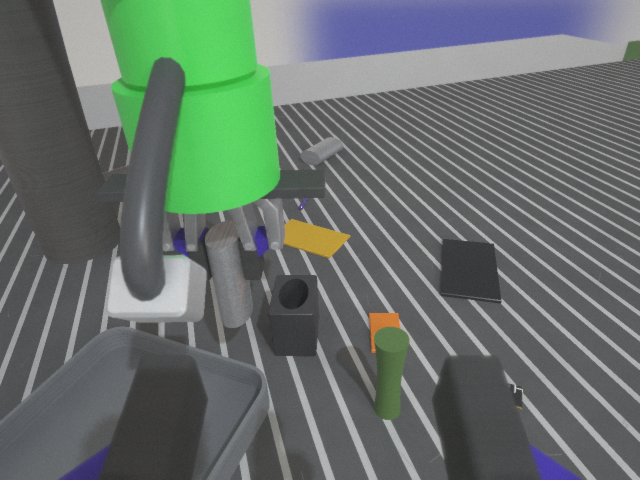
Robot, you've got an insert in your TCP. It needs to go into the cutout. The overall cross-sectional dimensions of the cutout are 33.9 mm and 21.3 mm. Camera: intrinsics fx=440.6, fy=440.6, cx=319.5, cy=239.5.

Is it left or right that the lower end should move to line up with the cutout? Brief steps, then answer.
Lower end at [237, 310], cutout at [293, 293]
Gap along the axis ≈ 9.0 mm
Pushed straight in, it lands at [239, 320]
Its miss has a component of 58.0 px left
Scale that way ≈ 1.46 px/mm
Offset = 58.0 / 1.46 = 39.7 mm
So: Right

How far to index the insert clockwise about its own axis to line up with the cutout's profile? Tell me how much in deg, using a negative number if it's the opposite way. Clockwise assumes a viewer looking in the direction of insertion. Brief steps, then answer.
Across its lower end, its midline runs from [221, 311] to [252, 310]
Matched to the cutout, that would run from [221, 310] to [252, 310]
So it's rolled about 1° counterclockwise
So: 1

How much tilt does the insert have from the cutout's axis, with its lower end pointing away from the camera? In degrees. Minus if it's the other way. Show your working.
If it were straight, the insert would be seen about 49° from end-on
It's seen about 51° from end-on
Its upper end leans 51 - 49 = 2° away from the camera, so its lower end points towards the camera
So: -2

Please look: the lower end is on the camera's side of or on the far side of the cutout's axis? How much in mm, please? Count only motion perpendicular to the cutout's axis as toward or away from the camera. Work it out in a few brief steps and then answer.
Lower end at [237, 310], cutout at [293, 293]
Gap along the axis ≈ 9.0 mm
Pushed straight in, it lands at [239, 320]
Its miss has a component of 18.6 px towards the camera
Scale that way ≈ 0.95 px/mm
Offset = 18.6 / 0.95 = 19.6 mm
So: Camera's side, 19.6 mm
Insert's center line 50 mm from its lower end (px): [225, 246]
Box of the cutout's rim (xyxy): [278, 278, 308, 309]
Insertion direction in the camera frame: [0.04, 0.84, 0.55]
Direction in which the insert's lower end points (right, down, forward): [0.04, 0.86, 0.51]
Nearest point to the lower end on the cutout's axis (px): [292, 283]
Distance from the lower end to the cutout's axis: 44.3 mm
